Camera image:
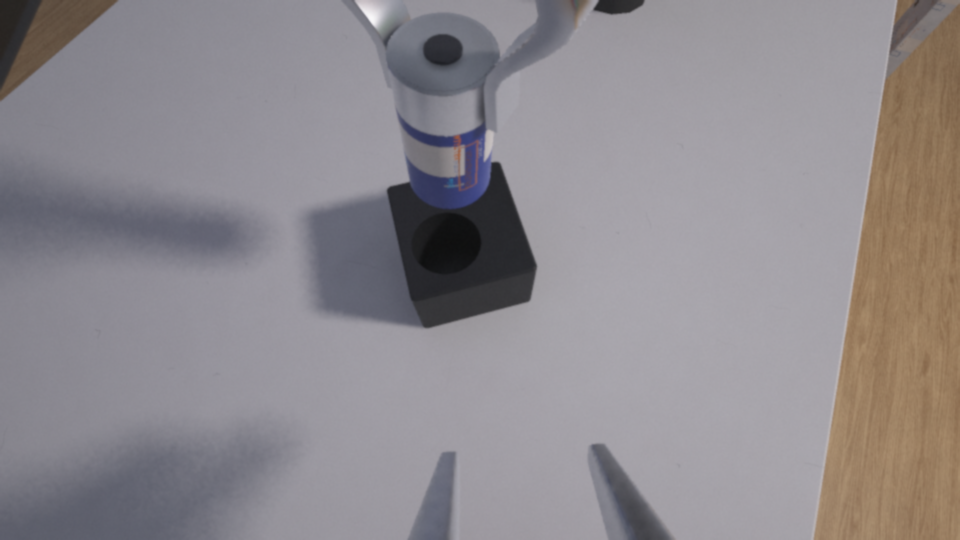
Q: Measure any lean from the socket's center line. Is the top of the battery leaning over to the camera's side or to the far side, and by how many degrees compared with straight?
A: To the camera's side, 2 degrees.

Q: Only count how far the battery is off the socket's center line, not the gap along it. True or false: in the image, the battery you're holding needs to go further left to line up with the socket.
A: True

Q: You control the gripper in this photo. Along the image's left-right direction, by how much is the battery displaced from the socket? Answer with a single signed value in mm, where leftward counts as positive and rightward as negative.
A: -6.7 mm

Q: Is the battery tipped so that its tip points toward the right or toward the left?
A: Its tip points toward the left.

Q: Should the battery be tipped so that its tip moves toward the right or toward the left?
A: Its tip should move toward the right.

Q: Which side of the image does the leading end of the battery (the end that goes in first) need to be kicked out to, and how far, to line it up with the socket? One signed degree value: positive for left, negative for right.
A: -3°

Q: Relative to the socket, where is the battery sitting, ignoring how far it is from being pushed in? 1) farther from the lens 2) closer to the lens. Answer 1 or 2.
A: 1

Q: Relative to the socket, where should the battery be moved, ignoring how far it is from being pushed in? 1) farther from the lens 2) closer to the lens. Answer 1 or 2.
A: 2
